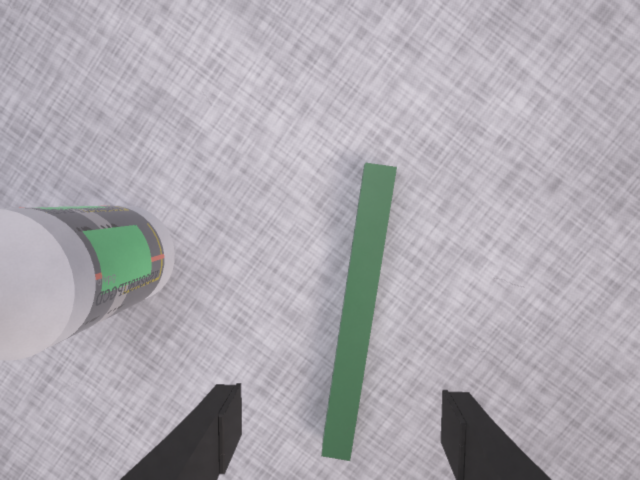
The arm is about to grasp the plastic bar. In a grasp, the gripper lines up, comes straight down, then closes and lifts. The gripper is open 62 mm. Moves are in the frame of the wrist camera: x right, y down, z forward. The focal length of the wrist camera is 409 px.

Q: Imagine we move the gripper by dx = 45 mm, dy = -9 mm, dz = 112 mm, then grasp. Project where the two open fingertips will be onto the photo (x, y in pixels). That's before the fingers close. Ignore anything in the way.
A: (354, 314) and (461, 317)

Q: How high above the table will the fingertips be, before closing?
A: 10 mm

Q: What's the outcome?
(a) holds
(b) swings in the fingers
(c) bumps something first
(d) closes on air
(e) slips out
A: c

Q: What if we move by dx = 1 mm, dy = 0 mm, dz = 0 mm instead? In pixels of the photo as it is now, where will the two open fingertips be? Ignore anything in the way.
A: (245, 409) and (444, 416)

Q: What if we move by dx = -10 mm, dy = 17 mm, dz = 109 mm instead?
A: (261, 360) and (368, 363)

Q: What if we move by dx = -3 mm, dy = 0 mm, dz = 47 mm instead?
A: (255, 363) and (400, 367)

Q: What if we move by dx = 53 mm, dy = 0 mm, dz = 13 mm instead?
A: (402, 393) and (587, 399)

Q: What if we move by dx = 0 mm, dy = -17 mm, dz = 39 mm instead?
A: (260, 327) and (412, 330)

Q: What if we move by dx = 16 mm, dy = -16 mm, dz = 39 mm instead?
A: (299, 330) and (452, 334)

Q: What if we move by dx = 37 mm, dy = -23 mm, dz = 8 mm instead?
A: (356, 329) and (546, 334)

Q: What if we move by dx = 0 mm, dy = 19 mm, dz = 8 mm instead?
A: (246, 453) and (433, 461)
